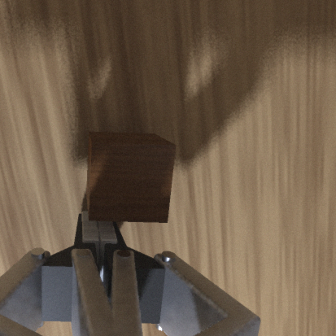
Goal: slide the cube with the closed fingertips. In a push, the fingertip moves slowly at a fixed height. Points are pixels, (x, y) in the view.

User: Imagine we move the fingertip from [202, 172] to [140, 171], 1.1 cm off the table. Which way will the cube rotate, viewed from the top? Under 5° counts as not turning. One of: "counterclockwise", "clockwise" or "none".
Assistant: none

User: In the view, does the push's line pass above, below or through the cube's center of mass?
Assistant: Through it

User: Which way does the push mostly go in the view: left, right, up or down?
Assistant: left
